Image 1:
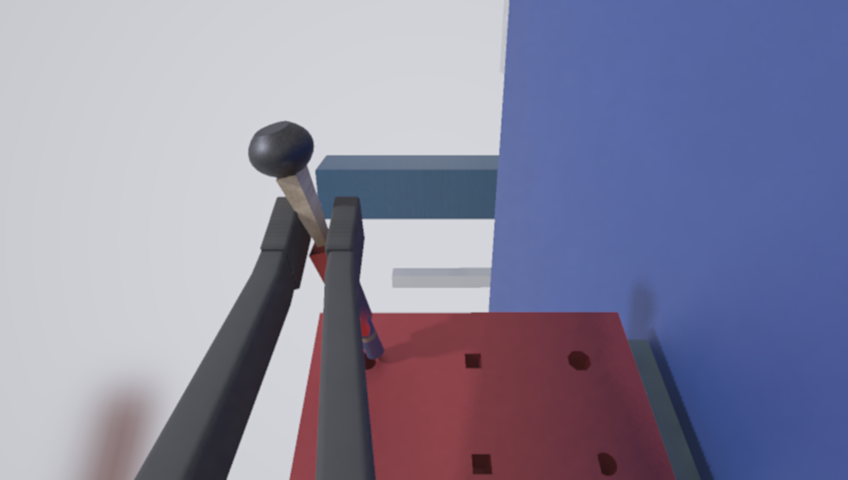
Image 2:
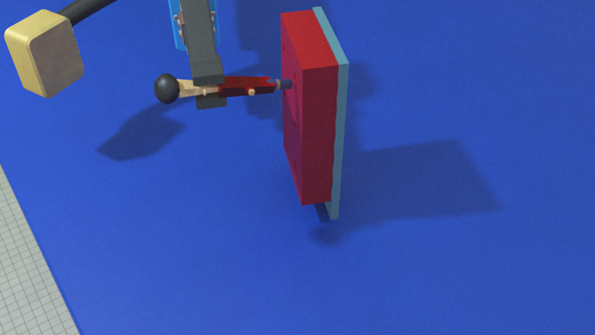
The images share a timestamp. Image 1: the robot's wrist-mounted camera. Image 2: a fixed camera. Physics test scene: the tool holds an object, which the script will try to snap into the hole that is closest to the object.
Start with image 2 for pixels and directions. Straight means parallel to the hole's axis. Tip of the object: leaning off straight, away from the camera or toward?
Away
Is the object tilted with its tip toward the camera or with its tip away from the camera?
It's tilted 19.4° with its tip away from the camera.
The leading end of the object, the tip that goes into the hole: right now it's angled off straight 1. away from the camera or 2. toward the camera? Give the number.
1
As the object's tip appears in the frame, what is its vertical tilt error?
Tip tilted down
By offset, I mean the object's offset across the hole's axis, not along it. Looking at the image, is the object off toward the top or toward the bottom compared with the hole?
It's off toward the bottom of the image.
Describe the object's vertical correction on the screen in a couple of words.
Move it up
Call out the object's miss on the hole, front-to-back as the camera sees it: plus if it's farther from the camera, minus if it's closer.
+0.8 mm
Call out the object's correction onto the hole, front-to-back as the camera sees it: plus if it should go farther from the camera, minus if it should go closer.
-0.8 mm
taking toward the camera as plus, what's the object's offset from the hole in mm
-0.8 mm
